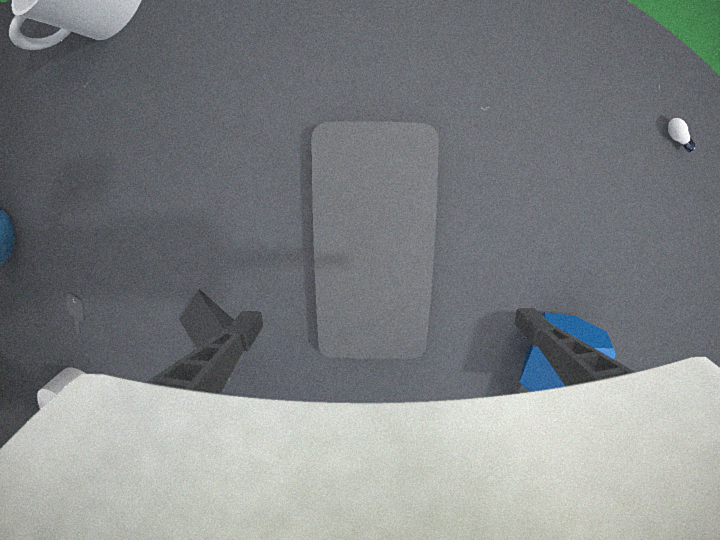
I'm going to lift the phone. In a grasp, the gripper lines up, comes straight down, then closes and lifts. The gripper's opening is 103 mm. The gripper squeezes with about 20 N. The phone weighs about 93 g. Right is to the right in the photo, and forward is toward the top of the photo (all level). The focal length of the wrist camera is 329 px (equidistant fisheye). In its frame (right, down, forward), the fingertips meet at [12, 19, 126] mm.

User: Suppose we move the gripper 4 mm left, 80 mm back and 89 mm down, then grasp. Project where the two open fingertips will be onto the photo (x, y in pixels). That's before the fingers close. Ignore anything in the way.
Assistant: [304, 362] and [442, 361]

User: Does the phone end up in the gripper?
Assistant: No.

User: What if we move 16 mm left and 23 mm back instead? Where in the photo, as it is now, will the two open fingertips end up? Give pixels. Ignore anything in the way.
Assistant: [235, 363] and [470, 364]

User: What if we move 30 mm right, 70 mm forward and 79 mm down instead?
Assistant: [347, 148] and [515, 154]

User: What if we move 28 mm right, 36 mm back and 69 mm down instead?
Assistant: [345, 323] and [502, 319]

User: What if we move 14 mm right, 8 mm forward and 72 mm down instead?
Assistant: [320, 253] and [489, 252]

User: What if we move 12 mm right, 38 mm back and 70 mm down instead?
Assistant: [320, 325] and [479, 323]

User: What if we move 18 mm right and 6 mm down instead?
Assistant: [308, 313] and [543, 308]
